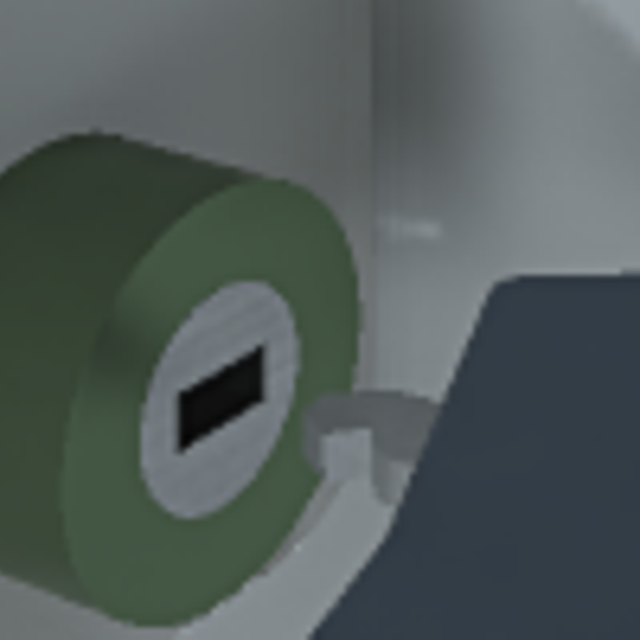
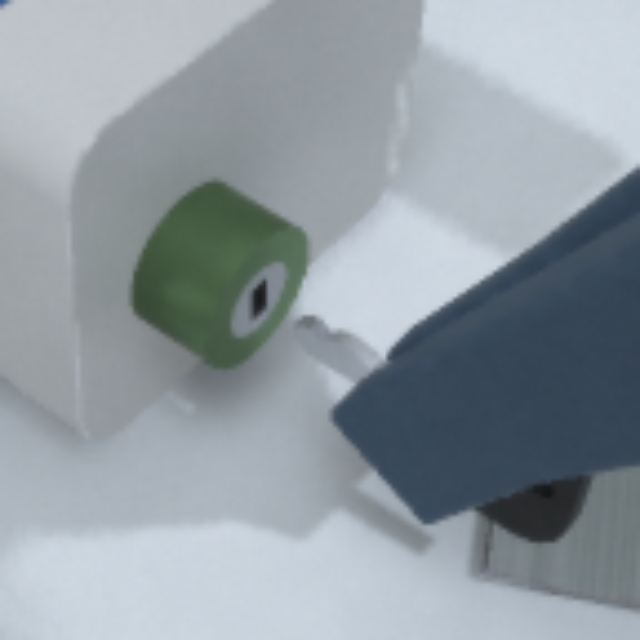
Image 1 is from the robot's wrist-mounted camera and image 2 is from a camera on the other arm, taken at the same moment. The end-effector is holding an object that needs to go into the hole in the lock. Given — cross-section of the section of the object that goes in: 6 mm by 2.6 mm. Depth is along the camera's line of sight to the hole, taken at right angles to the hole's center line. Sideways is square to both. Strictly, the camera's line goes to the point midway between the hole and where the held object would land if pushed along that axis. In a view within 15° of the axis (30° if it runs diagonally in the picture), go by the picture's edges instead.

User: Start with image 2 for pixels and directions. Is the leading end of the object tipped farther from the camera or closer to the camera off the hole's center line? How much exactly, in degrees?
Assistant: closer, 1 degree

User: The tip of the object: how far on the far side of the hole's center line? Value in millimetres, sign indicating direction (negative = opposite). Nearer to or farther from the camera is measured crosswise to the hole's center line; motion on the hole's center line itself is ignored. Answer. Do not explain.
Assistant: 0.2

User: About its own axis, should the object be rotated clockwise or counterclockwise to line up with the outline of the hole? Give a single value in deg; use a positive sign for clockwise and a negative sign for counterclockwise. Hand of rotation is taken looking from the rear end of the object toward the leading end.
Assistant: 0
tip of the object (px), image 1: (315, 424)
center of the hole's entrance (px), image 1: (221, 397)
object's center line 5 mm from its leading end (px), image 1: (386, 445)
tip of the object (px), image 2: (297, 324)
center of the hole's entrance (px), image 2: (258, 299)
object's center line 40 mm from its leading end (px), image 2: (545, 475)
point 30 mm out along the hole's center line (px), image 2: (433, 411)
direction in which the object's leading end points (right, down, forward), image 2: [-0.76, -0.50, 0.41]
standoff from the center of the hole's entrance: 6.8 mm
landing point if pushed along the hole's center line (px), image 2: (259, 300)
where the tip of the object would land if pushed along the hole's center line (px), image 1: (223, 394)
